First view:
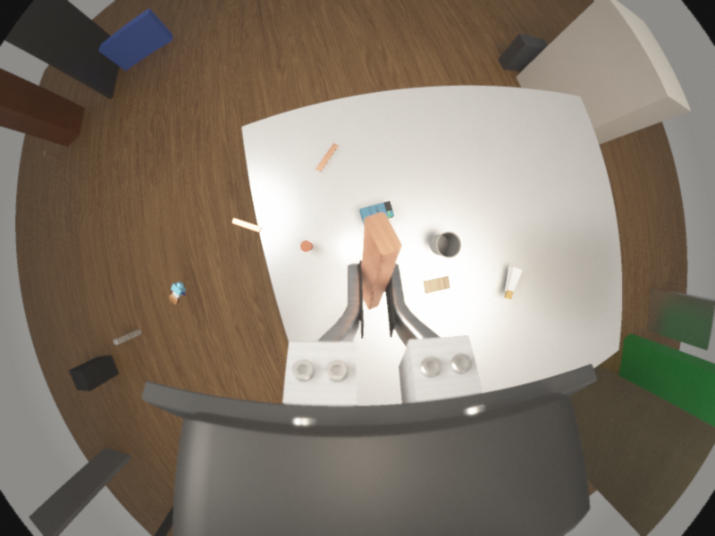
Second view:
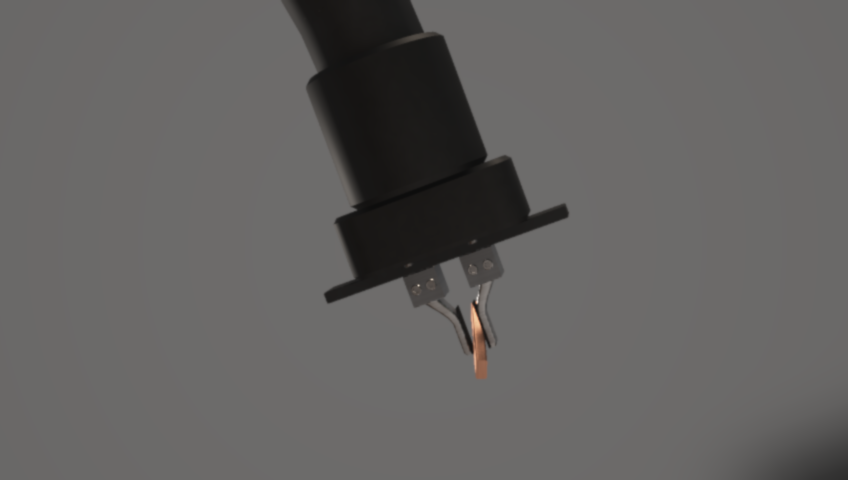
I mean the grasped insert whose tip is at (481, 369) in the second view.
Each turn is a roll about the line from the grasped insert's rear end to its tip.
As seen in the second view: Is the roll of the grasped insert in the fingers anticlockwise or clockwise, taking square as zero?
Clockwise
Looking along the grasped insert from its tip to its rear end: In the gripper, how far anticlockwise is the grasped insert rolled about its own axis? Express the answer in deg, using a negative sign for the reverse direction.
-22
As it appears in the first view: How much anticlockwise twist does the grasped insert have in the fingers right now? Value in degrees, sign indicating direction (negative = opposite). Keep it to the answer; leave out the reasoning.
22
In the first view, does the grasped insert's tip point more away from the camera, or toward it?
Away
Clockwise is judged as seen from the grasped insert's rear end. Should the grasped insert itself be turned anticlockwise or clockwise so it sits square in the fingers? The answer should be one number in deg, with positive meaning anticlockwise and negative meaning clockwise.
-22
